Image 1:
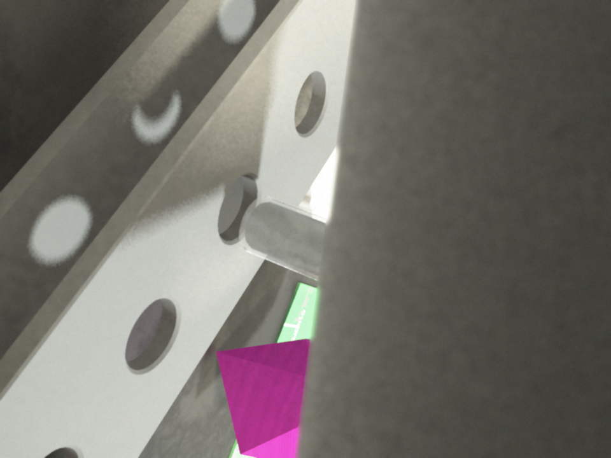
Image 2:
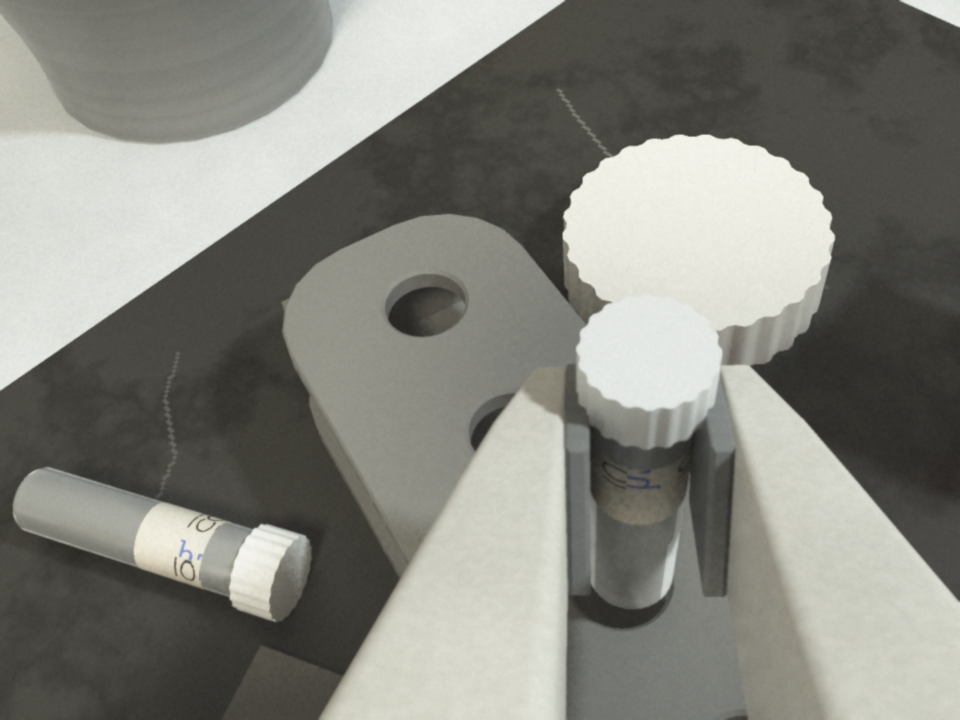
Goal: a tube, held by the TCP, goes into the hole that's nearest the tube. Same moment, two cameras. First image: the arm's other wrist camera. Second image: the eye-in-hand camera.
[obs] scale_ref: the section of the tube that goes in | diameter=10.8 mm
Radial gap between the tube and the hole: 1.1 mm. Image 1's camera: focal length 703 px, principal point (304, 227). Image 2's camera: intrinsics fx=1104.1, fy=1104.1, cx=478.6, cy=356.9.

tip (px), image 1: (254, 222)
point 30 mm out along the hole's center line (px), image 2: (624, 461)
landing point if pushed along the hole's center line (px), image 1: (238, 216)
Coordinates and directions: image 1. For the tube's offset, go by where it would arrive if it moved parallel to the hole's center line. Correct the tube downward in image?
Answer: No
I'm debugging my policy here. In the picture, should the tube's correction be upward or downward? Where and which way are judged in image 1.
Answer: Upward
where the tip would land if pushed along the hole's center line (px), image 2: (629, 584)
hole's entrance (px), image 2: (619, 580)
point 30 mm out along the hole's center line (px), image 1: (386, 264)
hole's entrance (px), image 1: (240, 209)
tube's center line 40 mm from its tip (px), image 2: (644, 396)
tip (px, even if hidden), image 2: (630, 572)
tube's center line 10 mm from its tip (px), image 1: (300, 240)
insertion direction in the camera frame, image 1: [-0.86, -0.32, 0.40]
